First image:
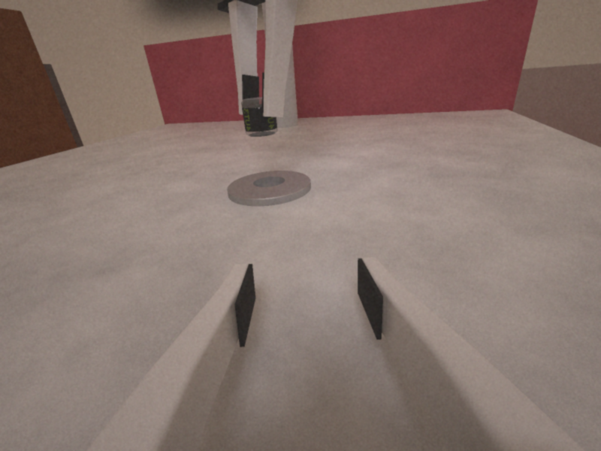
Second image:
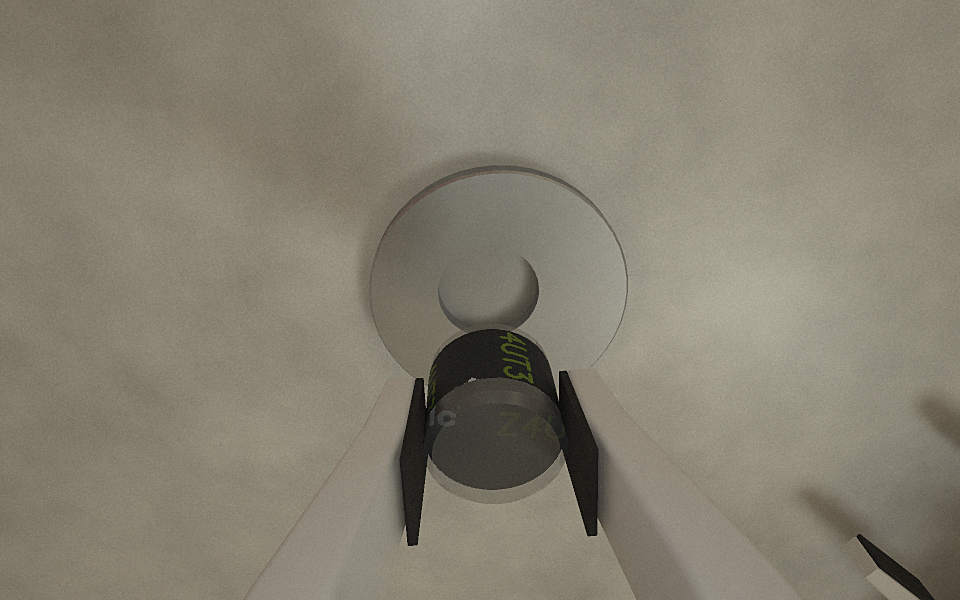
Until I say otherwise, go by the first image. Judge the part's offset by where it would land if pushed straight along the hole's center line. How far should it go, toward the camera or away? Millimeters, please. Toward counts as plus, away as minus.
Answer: +1.6 mm
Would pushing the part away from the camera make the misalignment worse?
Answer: Yes
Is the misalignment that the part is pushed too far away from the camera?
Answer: Yes
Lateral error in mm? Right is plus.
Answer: -0.9 mm
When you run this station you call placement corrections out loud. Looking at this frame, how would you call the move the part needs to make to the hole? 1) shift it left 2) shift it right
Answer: 2
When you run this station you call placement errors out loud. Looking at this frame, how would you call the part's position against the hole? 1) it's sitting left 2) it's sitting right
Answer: 1
